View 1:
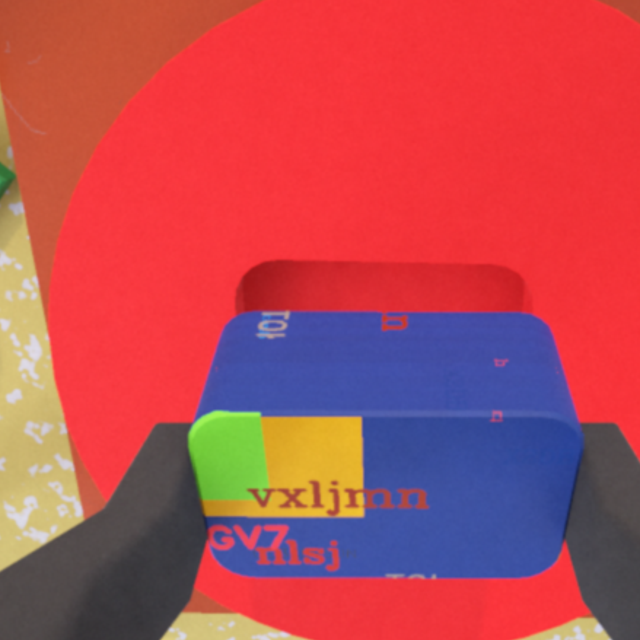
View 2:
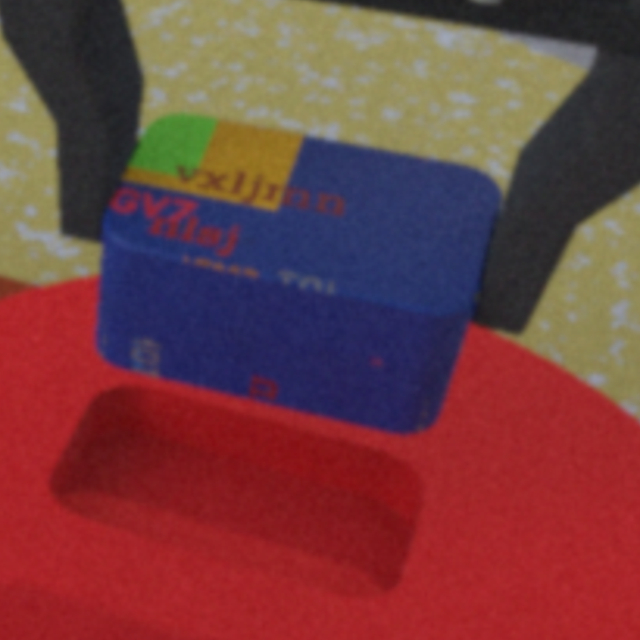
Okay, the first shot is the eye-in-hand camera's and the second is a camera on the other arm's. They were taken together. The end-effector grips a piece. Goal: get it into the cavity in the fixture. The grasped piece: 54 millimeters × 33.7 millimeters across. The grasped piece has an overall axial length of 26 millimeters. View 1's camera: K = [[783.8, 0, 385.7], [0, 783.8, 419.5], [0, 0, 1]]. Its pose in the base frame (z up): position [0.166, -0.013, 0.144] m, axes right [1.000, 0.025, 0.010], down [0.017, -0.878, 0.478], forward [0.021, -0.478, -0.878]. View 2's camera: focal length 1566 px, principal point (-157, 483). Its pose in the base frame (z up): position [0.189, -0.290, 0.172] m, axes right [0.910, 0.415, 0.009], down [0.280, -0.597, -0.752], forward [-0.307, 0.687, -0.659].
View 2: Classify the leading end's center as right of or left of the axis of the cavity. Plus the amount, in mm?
Right, 1 mm

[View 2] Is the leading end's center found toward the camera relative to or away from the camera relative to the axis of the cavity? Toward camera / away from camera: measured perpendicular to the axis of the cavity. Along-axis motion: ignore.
Away

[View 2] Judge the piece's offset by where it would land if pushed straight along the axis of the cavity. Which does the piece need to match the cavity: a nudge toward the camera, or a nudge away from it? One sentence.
It needs a nudge toward the camera.

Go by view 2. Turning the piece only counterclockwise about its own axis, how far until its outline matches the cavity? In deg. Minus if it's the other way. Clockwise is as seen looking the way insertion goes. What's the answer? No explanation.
-1.4

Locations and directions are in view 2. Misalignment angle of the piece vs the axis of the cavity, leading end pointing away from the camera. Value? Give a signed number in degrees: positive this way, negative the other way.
10.0

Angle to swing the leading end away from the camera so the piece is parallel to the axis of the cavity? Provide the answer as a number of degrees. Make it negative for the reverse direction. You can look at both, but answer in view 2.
-10.0
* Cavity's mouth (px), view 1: (383, 354)
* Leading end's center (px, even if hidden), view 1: (386, 395)
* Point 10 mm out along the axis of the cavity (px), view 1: (383, 375)
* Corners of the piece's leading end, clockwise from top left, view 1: (219, 312), (554, 313), (530, 466), (242, 465)
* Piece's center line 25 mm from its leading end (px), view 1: (386, 498)
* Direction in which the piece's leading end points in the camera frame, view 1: [0.00, -0.63, 0.78]
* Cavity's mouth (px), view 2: (237, 483)
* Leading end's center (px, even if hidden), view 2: (277, 330)
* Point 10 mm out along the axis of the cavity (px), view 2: (247, 438)
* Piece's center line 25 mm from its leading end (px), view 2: (300, 210)
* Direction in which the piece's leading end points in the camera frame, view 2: [0.07, 0.64, 0.77]
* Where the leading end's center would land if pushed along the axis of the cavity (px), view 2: (245, 466)
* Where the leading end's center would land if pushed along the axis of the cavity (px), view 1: (385, 331)
